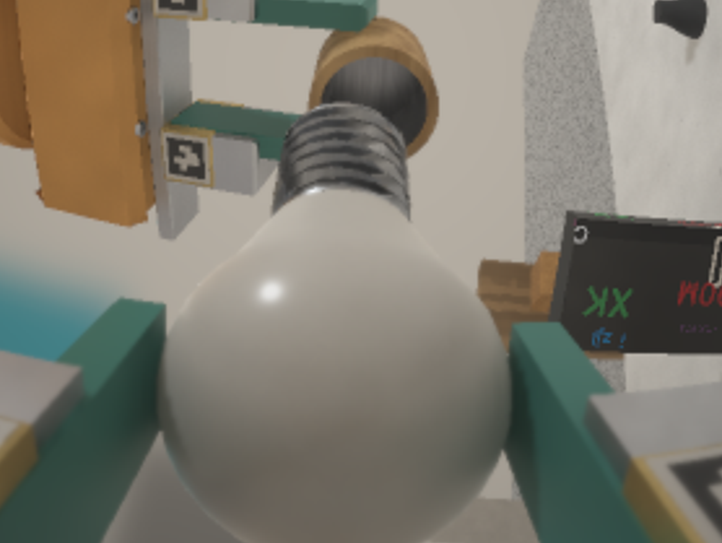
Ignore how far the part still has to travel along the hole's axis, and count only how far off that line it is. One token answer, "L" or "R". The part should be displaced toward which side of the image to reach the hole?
R

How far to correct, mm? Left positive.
-6.6 mm

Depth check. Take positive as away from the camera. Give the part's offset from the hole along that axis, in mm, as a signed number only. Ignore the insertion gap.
-1.2

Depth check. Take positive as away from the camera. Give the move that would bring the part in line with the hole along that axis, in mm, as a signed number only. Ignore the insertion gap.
+1.2

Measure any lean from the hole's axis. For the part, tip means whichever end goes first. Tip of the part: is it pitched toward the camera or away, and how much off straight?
Toward, 14°

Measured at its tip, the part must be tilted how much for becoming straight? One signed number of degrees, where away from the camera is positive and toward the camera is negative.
+14°
